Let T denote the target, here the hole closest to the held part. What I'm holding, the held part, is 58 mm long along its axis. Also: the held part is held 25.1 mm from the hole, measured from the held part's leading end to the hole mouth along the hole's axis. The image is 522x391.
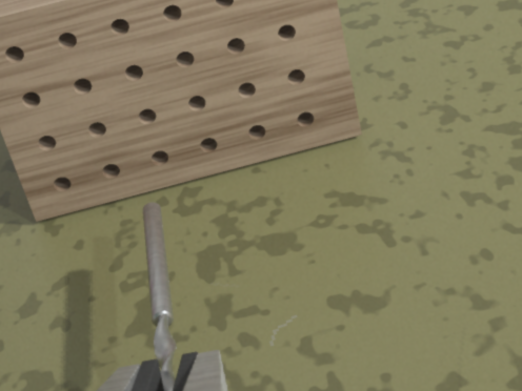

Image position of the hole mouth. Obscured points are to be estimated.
(147, 116)
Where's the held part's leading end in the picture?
(151, 208)
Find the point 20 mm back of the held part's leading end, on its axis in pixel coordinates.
(159, 291)
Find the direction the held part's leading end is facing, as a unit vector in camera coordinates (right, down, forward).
[-0.13, -0.39, 0.91]
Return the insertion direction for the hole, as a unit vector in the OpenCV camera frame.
[-0.13, -0.39, 0.91]
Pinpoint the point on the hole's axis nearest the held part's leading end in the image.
(155, 194)
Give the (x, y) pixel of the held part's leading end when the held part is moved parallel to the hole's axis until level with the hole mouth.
(143, 129)
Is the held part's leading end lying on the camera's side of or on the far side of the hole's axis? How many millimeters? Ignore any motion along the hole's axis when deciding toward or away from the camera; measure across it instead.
Far side, 3 mm
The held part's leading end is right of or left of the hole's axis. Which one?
Left
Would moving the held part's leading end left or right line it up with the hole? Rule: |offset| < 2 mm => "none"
none
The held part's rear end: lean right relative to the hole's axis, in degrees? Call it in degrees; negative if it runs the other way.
0.0
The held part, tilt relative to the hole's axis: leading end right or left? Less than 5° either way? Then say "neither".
neither
